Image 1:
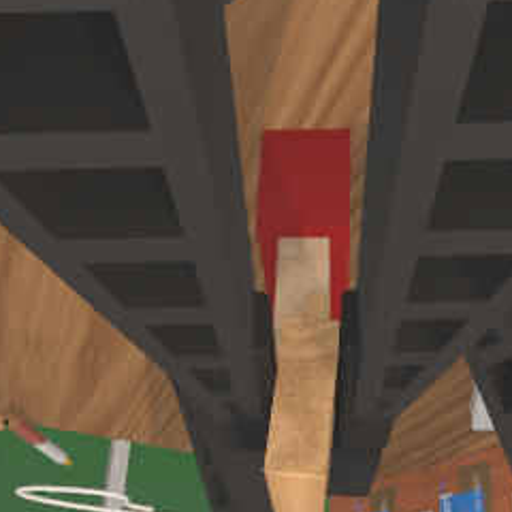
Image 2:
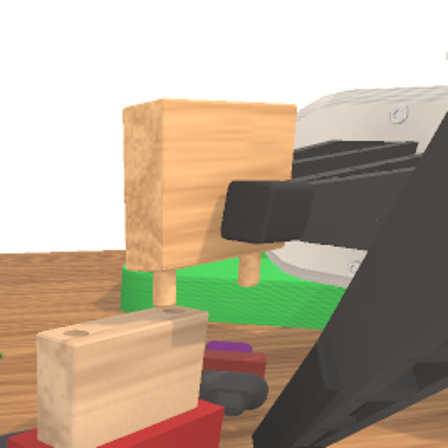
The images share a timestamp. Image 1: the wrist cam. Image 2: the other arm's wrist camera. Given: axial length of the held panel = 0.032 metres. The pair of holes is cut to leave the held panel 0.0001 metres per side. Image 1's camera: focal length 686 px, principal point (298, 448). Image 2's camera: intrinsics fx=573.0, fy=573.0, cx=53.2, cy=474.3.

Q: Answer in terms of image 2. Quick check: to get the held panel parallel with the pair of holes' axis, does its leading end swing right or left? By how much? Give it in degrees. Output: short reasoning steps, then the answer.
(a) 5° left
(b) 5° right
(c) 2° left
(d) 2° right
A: Leading end at (208, 295)
30 mm back along its center line: (215, 121)
If it were straight, that would be at (230, 120)
The difference has a component of 14.6 px left
At about 5.82 px/mm, that's 14.6 / 5.82 = 2.5 mm
Its back end leans asin(2.5 / 30) = 5° that way, so its leading end points right
=> a
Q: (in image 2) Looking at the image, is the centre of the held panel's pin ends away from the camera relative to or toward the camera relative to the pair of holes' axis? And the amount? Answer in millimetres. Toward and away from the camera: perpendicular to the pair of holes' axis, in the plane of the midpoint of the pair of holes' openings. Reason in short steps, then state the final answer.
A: Image 2: leading end at (208, 295), pair of holes at (128, 321)
Image 1: leading end at (317, 335), pair of holes at (304, 372)
Let g be the gap along the axis, d the offset away from image 2's camera, and s the offset to the right in image 2
s ≈ 14.7 mm
In image 2 it looks 5.5 mm out along the axis: 0.97 g + 0.22 d - 0.02 s = 5.5
In image 1 it looks 2.1 mm across the axis (right is positive): -0.66 d + 0.76 s = 2.1
Solving: g = 2.9 mm, d = 13.7 mm
=> Away, 13.7 mm
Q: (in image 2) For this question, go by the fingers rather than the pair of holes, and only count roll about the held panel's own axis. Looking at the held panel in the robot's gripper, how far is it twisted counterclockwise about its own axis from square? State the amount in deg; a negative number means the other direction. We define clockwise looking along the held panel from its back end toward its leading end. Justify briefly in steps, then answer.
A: Across its leading end, its midline runs from (200, 294) to (217, 296)
Square in the fingers, that would run from (200, 294) to (217, 296)
So it's rolled about 0°
=> 0
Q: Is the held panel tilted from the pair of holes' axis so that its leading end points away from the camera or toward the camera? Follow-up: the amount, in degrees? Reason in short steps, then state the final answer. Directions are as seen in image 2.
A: If it were straight, the held panel would be seen about 80° from end-on
It's seen about 81° from end-on
Its back end leans 81 - 80 = 1° away from the camera, so its leading end points toward the camera
=> Toward, 1°
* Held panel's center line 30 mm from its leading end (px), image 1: (298, 494)
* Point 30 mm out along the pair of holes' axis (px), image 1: (300, 509)
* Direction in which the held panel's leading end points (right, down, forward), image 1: [0.11, -0.94, 0.32]
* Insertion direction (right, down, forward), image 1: [0.03, -0.93, 0.35]
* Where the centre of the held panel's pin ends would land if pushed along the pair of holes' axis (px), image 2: (207, 309)
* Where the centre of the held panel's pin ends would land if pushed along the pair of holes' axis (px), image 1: (317, 323)
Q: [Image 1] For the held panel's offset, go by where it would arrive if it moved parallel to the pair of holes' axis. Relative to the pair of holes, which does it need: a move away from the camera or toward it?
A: away
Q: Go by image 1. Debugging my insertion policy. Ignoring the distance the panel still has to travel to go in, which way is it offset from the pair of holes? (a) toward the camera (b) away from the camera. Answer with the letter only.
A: a
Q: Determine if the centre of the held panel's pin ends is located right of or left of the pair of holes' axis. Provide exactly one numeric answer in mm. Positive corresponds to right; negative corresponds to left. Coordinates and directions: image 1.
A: 2.3
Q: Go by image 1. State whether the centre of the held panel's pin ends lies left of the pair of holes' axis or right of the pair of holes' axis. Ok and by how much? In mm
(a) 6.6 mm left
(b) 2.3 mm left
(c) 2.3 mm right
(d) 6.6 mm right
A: c
